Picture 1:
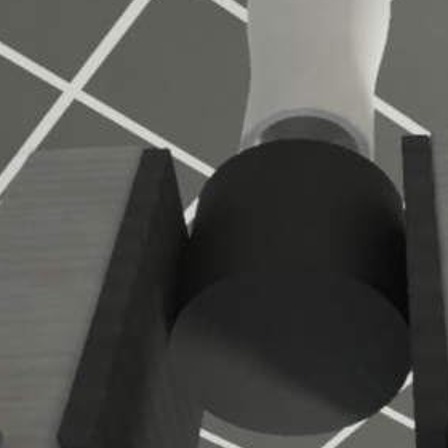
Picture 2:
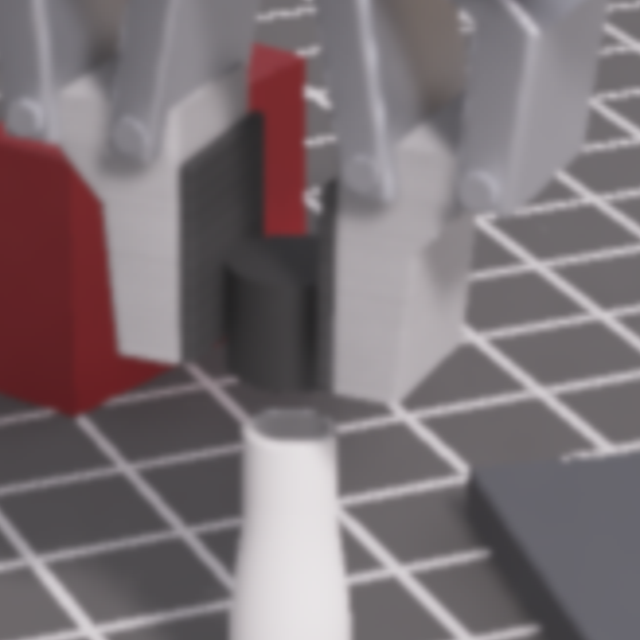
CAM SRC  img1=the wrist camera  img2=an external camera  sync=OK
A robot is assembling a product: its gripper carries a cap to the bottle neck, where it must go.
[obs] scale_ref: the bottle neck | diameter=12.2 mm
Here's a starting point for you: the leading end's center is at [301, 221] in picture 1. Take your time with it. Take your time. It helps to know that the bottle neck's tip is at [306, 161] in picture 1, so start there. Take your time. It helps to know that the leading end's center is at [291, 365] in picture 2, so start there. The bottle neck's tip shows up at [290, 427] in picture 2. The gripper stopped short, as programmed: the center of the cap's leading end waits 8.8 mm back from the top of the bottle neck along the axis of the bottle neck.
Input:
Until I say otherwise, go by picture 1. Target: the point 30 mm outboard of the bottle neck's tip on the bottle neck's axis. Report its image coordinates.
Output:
[285, 425]
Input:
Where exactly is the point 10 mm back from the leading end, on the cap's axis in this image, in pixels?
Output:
[295, 306]
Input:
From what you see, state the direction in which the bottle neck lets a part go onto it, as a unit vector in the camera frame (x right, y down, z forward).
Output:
[-0.03, -0.57, 0.82]
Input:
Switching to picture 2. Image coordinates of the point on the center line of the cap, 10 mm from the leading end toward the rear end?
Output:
[292, 295]
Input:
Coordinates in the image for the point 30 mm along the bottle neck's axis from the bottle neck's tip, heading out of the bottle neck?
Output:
[291, 215]
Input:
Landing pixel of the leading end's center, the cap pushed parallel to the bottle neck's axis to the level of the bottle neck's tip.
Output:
[290, 426]
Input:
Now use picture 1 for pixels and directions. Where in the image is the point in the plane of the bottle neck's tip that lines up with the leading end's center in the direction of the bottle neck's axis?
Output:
[306, 159]
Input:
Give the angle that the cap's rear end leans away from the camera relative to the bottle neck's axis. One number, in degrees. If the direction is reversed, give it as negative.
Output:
0
